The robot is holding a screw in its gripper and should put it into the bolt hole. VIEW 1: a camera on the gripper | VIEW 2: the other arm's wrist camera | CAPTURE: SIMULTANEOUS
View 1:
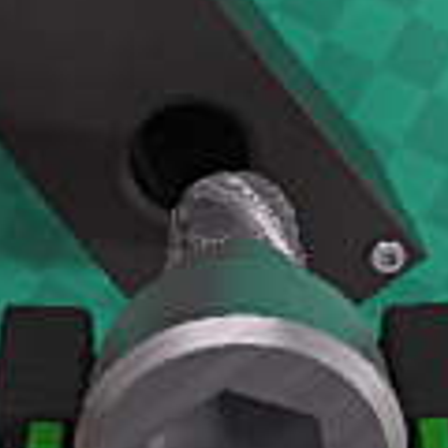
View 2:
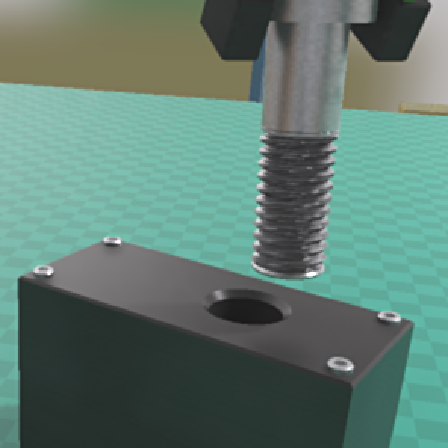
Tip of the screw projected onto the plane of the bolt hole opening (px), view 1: (232, 200)
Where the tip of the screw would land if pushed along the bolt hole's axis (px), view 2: (281, 313)

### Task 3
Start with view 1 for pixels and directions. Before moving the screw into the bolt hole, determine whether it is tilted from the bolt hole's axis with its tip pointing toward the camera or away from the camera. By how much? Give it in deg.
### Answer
3° away

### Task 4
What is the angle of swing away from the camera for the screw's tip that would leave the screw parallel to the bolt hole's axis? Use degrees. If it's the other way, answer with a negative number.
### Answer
-3
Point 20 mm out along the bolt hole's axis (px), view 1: (186, 199)
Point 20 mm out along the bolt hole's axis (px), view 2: (254, 238)

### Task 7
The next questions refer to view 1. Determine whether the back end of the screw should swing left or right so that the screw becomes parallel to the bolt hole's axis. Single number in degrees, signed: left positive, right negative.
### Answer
0
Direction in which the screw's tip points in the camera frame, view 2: [-0.01, 0.94, 0.35]
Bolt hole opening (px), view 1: (189, 163)
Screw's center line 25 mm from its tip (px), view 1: (235, 276)
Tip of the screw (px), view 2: (287, 268)
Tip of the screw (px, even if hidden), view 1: (233, 226)
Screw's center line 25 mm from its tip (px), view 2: (295, 177)
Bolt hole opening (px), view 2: (246, 305)

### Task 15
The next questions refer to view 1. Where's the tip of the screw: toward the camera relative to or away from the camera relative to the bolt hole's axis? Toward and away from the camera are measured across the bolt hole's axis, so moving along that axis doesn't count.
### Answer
Away

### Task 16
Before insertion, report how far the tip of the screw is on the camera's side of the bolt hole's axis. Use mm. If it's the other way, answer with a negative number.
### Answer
-7

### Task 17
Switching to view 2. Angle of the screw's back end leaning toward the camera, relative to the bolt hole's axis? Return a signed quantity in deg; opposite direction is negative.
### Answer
-3
